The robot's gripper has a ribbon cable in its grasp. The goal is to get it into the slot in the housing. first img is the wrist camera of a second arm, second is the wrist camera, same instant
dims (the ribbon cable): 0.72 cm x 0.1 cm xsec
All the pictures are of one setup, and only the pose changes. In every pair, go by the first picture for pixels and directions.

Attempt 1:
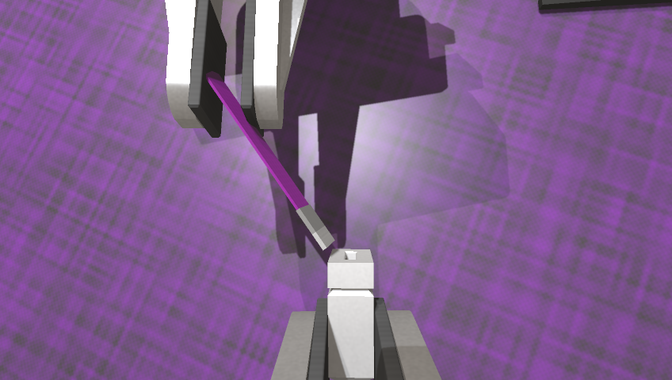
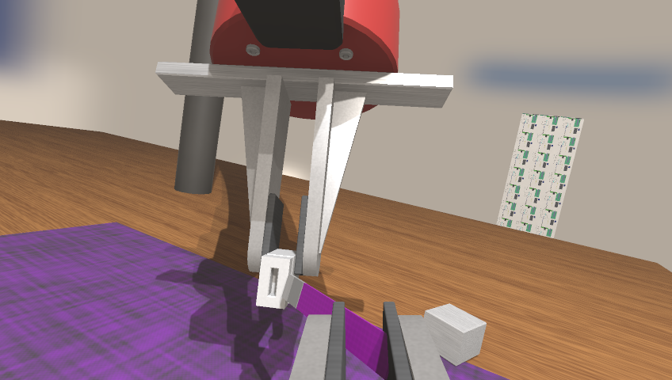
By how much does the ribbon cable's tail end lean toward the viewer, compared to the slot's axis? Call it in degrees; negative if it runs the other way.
-5
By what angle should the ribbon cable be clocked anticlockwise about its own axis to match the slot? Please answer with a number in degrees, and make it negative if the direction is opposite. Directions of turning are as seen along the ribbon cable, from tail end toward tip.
12
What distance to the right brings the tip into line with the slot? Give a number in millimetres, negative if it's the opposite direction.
4.7

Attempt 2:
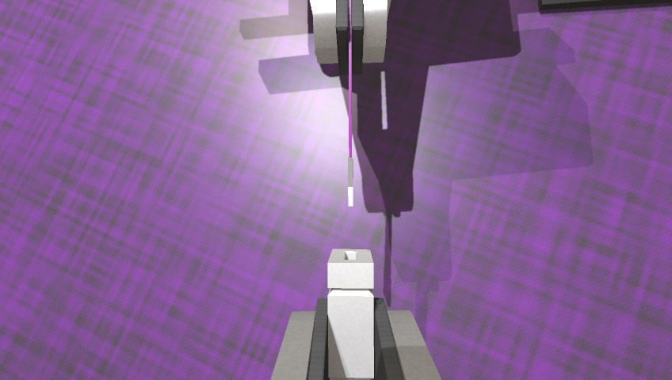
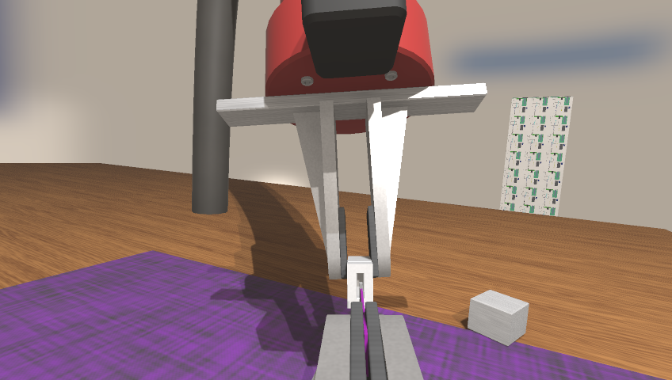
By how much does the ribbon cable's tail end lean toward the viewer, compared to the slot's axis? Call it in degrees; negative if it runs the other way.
0
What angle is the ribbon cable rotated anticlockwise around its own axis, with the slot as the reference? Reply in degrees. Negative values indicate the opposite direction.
0
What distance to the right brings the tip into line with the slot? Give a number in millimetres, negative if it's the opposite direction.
0.0

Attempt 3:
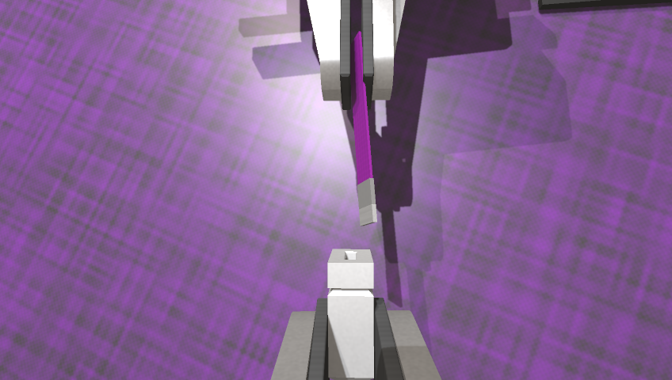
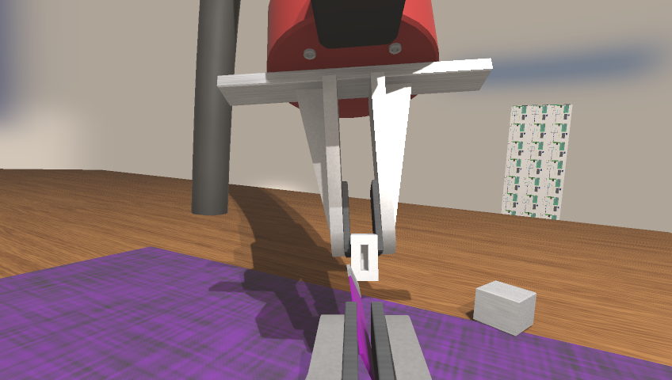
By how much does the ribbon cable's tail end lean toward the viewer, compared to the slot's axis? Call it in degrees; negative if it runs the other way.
-12
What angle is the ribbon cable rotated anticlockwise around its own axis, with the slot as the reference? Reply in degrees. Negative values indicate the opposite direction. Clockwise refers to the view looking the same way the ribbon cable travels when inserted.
23
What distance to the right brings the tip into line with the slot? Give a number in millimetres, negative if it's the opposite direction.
-3.9

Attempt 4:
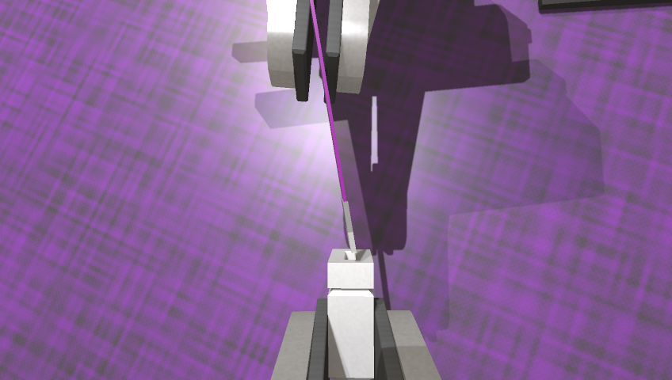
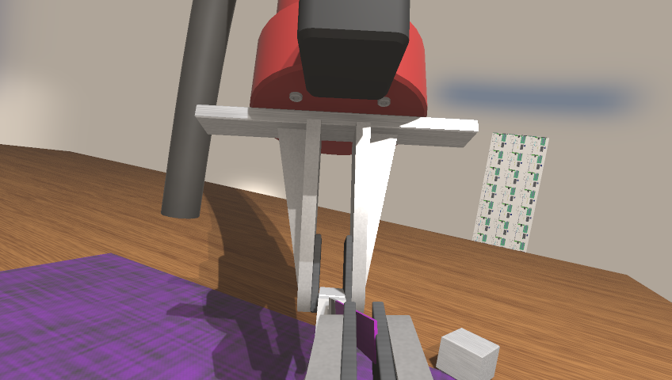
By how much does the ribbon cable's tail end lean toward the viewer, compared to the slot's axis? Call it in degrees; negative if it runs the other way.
7
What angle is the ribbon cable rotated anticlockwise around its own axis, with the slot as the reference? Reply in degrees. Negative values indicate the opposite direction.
4
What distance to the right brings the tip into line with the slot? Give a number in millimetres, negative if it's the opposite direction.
-0.3

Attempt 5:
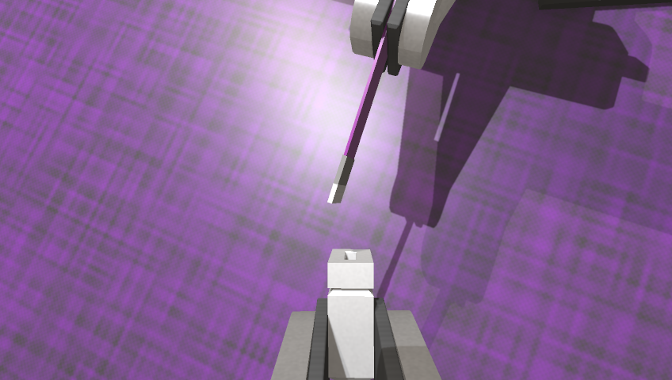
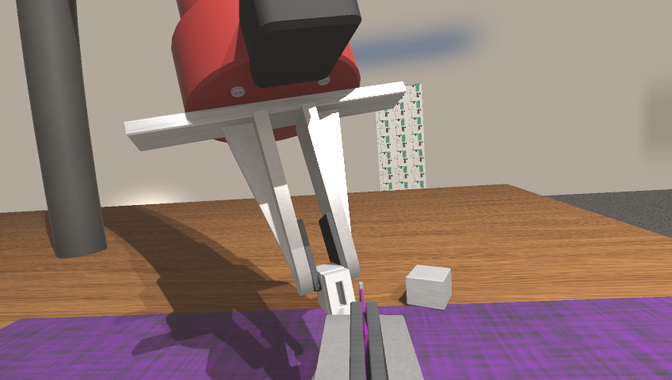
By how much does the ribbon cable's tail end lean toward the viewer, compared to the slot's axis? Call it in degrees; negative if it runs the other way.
4
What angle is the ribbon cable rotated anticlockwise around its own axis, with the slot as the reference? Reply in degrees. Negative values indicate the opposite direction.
-12
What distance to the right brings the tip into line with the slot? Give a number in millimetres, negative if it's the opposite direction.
3.5
